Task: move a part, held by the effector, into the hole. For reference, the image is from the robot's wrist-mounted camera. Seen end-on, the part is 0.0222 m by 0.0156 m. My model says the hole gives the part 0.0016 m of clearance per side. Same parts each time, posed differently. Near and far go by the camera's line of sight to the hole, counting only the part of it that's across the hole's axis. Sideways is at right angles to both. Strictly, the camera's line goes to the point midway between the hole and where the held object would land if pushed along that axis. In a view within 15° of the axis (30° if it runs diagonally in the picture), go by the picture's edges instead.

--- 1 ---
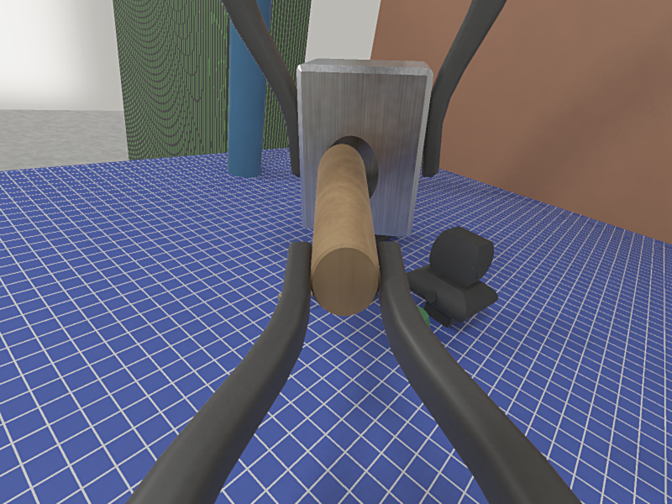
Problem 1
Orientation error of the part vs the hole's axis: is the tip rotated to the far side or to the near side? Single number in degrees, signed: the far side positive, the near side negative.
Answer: -5
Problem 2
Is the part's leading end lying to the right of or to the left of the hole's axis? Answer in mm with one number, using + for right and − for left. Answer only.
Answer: -3
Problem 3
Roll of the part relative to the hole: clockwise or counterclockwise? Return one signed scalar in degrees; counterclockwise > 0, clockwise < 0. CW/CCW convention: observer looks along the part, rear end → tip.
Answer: 0
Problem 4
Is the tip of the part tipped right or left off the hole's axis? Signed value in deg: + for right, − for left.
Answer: -11
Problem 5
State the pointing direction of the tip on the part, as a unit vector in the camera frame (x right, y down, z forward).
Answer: [-0.01, -0.63, 0.77]

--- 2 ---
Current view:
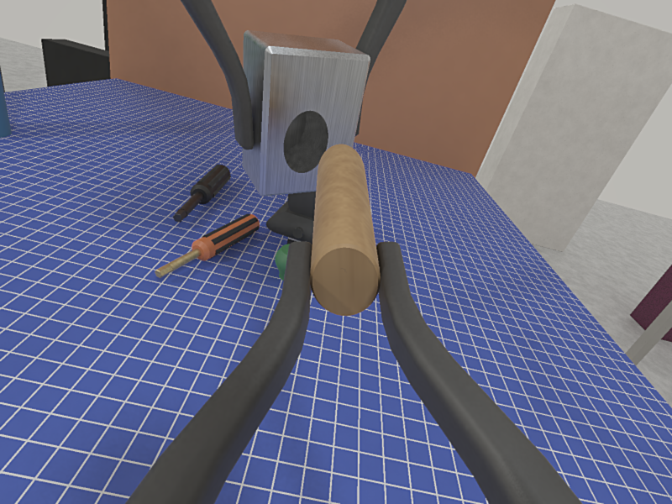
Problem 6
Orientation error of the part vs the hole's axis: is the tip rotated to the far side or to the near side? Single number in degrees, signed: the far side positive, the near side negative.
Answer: 19
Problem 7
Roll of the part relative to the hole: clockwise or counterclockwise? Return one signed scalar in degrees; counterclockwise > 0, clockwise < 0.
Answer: 13
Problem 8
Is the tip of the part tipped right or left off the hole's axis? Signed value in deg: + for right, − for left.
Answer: 18
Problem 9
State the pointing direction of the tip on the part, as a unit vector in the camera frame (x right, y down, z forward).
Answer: [-0.01, -0.63, 0.77]

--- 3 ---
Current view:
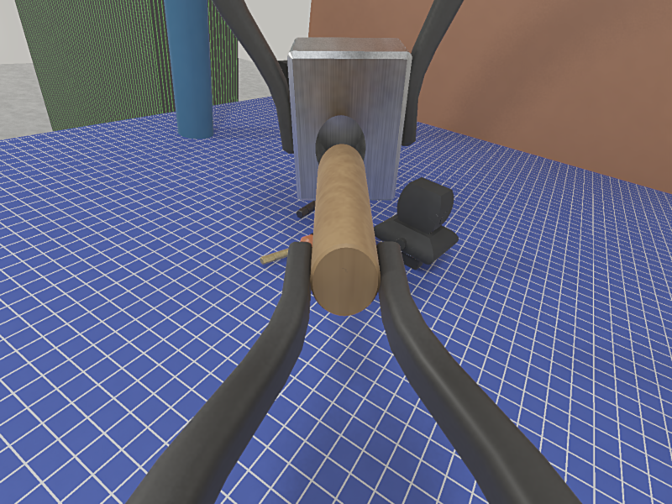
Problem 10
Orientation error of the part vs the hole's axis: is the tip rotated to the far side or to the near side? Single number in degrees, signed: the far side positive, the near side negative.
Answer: 0
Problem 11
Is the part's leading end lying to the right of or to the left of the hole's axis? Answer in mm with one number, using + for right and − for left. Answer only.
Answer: 0
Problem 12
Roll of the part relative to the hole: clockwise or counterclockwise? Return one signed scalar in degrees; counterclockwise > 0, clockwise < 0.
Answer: 0
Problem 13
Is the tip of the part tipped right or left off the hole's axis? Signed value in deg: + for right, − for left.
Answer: 0
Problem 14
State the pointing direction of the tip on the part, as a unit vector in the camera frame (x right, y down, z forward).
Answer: [-0.01, -0.63, 0.77]

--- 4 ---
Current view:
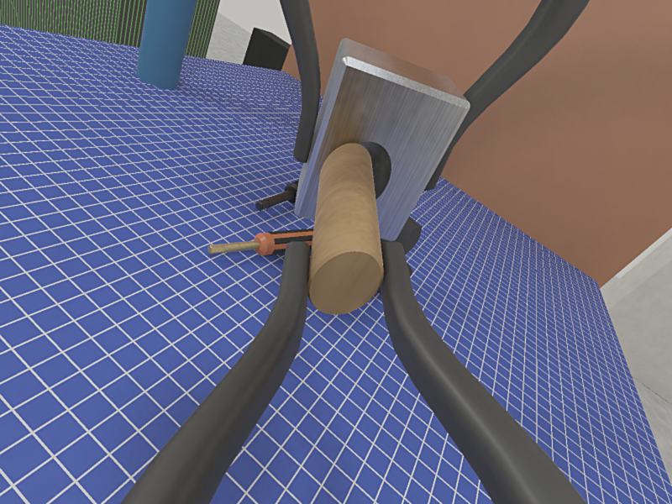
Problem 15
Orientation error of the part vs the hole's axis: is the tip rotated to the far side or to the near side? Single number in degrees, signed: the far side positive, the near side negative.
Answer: 0
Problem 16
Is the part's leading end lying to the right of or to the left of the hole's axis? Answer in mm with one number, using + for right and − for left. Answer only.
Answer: -5
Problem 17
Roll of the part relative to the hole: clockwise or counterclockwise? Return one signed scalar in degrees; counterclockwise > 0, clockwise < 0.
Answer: -6
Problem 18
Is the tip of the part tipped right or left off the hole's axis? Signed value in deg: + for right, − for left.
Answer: 1
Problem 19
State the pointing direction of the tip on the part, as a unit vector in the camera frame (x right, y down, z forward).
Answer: [0.02, -0.65, 0.76]
